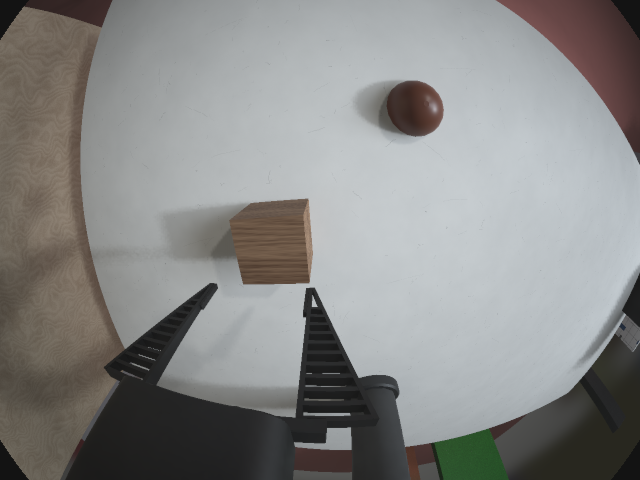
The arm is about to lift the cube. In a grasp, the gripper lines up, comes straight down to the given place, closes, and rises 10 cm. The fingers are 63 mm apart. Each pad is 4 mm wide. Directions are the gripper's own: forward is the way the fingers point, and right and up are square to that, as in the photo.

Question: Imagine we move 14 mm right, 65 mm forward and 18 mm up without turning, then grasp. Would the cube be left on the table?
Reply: Yes.

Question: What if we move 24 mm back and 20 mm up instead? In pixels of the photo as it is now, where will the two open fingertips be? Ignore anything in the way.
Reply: (196, 279) and (301, 284)

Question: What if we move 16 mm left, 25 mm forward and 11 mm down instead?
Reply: (214, 279) and (288, 283)

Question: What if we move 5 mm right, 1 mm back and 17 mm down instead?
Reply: (227, 306) and (313, 310)

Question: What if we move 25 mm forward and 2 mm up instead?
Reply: (229, 266) and (308, 268)

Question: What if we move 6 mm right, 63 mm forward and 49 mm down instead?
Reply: (256, 292) and (317, 294)

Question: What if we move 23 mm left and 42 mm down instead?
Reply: (205, 326) and (278, 334)

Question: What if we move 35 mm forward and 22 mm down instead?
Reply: (238, 285) and (309, 288)

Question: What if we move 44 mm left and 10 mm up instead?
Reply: (166, 269) and (240, 274)
